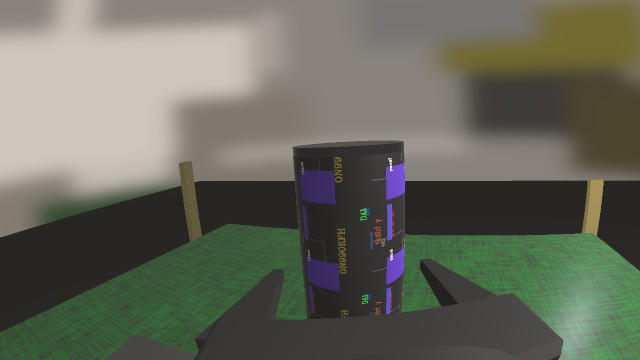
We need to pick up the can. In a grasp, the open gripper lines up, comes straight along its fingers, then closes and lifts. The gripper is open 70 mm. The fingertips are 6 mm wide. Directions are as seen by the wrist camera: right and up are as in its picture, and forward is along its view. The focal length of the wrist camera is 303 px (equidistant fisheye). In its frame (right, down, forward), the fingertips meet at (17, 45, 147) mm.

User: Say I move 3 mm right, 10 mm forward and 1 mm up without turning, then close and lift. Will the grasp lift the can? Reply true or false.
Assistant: false

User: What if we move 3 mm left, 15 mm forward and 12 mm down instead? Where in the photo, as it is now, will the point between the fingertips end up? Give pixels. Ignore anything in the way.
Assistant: (343, 282)

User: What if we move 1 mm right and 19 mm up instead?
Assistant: (354, 233)

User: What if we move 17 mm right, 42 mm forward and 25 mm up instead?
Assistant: (373, 211)

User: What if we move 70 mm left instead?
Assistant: (217, 267)

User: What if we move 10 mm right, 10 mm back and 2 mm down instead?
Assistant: (376, 278)

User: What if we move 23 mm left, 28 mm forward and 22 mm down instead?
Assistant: (309, 290)

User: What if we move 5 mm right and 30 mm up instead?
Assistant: (364, 211)

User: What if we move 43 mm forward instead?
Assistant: (345, 250)
